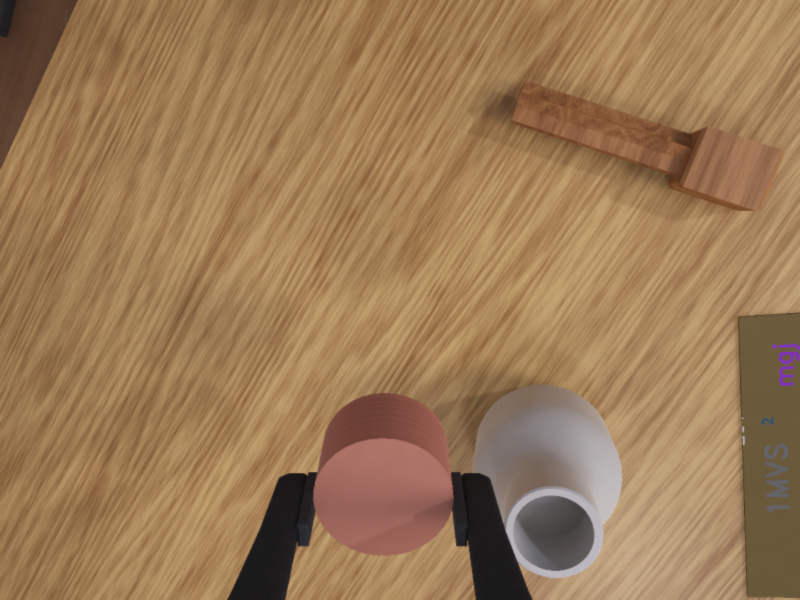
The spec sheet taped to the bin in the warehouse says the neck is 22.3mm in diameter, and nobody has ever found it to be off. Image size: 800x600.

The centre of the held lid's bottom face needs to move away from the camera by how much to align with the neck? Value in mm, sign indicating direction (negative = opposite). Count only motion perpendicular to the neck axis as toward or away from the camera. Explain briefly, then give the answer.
Leading end at (385, 447), neck at (553, 533)
Gap along the axis ≈ 9.6 mm
Pushed straight on, it lands at (392, 433)
Its miss has a component of 70.5 px closer to the camera
Scale that way ≈ 4.1 px/mm
Offset = 70.5 / 4.1 = 17.2 mm
Final answer: 17.2

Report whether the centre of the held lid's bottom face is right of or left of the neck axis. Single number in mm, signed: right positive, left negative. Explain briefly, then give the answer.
Leading end at (385, 447), neck at (553, 533)
Gap along the axis ≈ 9.6 mm
Pushed straight on, it lands at (392, 433)
Its miss has a component of 173.2 px left
Scale that way ≈ 4.37 px/mm
Offset = 173.2 / 4.37 = 39.6 mm
Final answer: -39.6

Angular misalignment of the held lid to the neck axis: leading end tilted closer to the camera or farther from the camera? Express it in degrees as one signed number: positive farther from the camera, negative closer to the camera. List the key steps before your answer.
Leading end at (385, 447)
10 mm back along its center line: (384, 474)
If it were straight, that would be at (376, 464)
The difference has a component of 9.0 px farther from the camera
At about 4.62 px/mm, that's 9.0 / 4.62 = 1.9 mm
Its rear end leans asin(1.9 / 10) = 11° that way, so its leading end points closer to the camera
Final answer: -11

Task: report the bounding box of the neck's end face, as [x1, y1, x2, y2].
[506, 489, 601, 577]

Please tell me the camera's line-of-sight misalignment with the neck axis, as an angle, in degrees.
26 degrees

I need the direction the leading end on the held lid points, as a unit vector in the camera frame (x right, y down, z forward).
[0.00, -0.35, 0.94]
